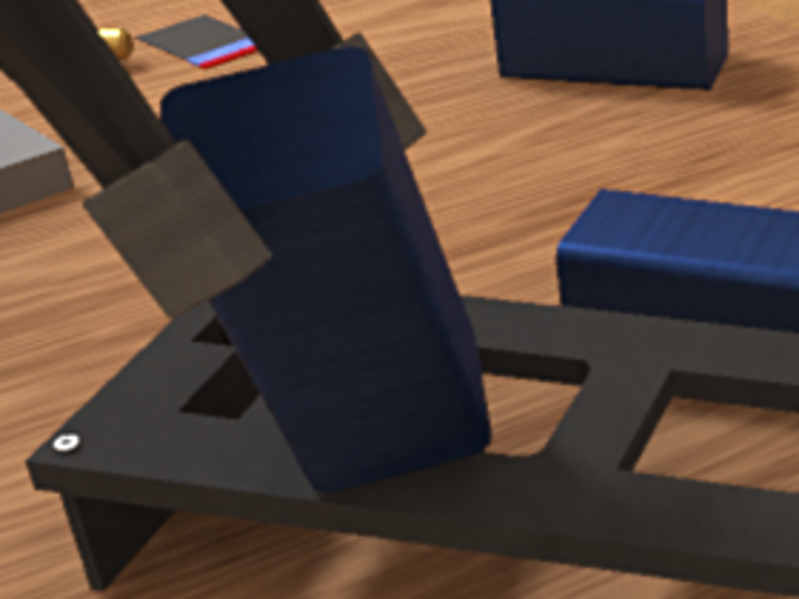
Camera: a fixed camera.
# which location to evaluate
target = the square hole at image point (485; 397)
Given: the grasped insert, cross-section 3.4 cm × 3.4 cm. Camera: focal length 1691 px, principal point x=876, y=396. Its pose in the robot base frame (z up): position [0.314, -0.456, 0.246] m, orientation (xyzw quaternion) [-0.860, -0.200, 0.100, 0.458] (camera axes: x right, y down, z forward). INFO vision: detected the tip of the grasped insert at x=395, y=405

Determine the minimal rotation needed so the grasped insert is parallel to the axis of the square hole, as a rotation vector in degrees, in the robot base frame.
[-17, -3, 0]
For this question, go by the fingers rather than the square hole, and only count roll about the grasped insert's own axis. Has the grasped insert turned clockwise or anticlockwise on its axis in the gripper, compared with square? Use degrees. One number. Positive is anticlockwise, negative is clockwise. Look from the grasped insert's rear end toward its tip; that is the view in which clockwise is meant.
26
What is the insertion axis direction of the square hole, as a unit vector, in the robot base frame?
[0.00, 0.00, -1.00]
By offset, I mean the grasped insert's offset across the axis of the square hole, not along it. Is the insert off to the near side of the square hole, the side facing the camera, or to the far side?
near
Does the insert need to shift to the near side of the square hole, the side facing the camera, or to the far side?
far
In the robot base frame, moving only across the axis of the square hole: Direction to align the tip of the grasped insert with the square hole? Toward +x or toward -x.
+x
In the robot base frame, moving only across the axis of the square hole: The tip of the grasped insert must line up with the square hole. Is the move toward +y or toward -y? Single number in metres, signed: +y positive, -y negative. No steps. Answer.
0.019
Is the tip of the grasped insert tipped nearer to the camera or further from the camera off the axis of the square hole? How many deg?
further, 14°
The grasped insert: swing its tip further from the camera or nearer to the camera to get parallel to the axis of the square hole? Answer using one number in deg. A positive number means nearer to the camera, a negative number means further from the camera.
14
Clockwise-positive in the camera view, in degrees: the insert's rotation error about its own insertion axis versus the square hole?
-27°
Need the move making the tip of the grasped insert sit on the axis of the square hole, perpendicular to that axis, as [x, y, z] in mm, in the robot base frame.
[5.9, 18.8, 0.0]
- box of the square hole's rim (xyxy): [366, 342, 597, 458]
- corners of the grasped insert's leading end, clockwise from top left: x=300, y=363, x=472, y=320, x=495, y=449, x=310, y=497
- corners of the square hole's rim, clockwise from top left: x=439, y=342, x=597, y=361, x=536, y=458, x=366, y=435
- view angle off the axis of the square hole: 57°
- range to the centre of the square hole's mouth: 34.6 cm
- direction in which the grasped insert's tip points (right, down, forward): [0.07, 0.64, 0.77]
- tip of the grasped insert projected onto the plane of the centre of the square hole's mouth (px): x=401, y=438
